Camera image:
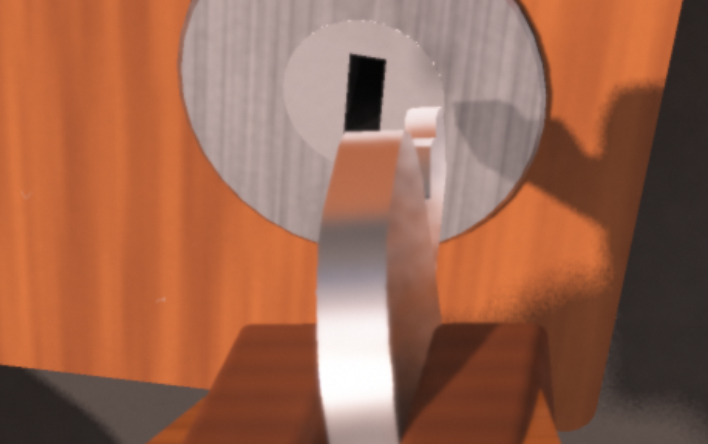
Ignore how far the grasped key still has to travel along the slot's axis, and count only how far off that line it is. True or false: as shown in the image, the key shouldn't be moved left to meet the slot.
False
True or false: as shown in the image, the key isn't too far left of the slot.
True
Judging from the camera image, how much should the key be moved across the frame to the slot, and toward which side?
4.8 mm toward the left
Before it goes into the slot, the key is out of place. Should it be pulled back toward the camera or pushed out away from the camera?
Pushed out
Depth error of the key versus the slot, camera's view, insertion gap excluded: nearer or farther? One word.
nearer
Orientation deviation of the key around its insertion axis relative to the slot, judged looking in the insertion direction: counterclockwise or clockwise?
counterclockwise
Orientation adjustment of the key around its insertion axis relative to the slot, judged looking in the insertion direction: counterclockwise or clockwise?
clockwise
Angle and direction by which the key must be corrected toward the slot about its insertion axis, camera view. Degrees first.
13° clockwise
